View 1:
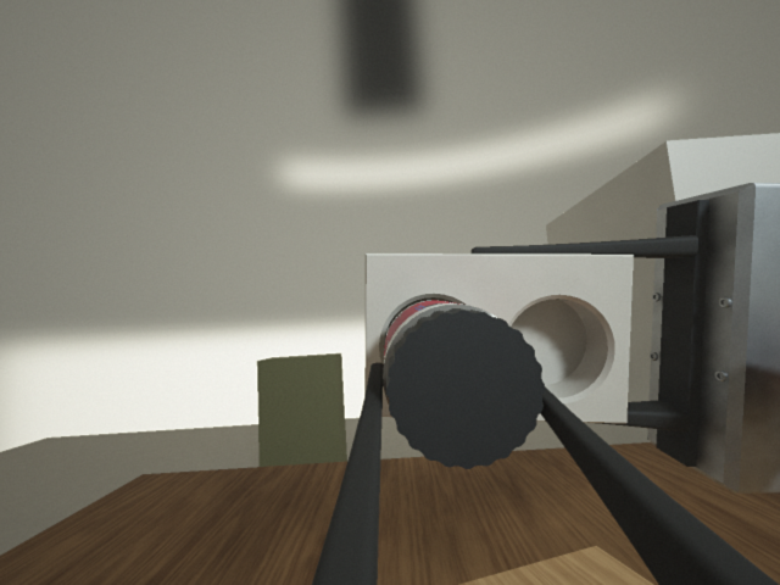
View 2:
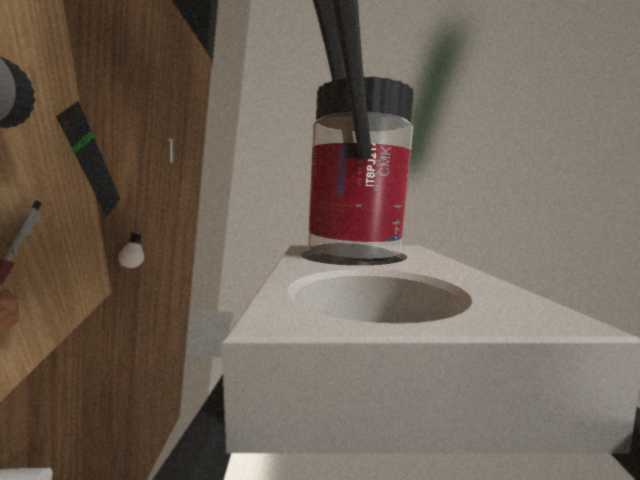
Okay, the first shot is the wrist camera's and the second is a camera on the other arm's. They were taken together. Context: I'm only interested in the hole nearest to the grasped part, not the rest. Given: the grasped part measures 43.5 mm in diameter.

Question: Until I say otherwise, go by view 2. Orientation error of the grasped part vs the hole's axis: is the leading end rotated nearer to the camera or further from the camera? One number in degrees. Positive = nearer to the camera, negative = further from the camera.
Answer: -3
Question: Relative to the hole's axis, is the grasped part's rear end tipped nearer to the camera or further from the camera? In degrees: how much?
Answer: 3 degrees nearer
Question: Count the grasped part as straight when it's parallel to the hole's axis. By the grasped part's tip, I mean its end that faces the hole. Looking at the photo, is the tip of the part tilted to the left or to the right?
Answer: To the left.
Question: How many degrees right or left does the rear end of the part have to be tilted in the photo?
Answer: 3° left.
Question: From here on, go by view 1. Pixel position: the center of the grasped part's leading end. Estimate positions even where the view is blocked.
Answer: x=432, y=347
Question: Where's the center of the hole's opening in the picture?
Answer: x=433, y=347
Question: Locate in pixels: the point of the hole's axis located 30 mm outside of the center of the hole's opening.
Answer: x=438, y=363
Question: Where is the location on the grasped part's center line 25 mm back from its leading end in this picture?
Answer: x=440, y=357
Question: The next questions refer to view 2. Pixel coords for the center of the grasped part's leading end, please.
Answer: x=353, y=251
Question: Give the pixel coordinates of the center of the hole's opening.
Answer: x=352, y=254
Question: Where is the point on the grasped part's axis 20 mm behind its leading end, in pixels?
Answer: x=356, y=209
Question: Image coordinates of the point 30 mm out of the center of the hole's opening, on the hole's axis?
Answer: x=353, y=191
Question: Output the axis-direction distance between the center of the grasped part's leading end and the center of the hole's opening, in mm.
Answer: 1.6
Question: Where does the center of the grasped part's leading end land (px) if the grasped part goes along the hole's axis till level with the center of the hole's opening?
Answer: x=353, y=254
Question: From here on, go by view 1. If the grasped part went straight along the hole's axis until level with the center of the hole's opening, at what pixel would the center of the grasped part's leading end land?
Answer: x=432, y=347
